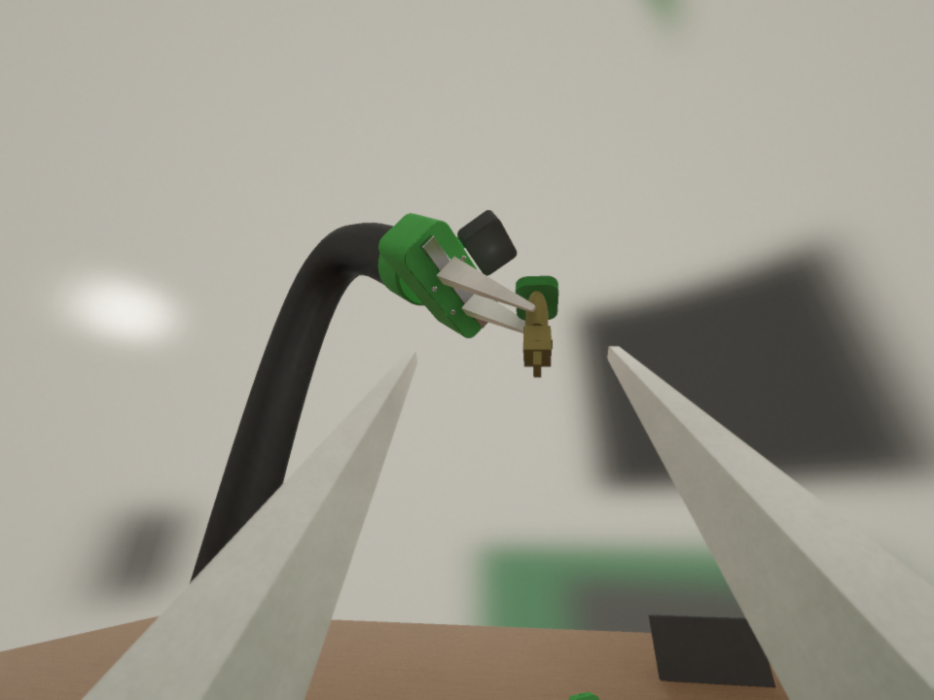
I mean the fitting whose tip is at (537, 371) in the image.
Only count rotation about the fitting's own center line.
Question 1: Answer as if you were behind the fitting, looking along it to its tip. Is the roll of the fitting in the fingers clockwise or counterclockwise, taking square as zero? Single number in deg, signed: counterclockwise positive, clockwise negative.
19
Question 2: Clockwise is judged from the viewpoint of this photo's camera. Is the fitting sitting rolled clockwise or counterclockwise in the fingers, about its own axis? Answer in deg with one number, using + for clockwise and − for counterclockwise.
19
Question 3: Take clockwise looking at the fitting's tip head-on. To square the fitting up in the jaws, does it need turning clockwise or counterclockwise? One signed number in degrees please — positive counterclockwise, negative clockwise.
19
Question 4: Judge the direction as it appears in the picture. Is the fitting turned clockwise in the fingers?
Yes
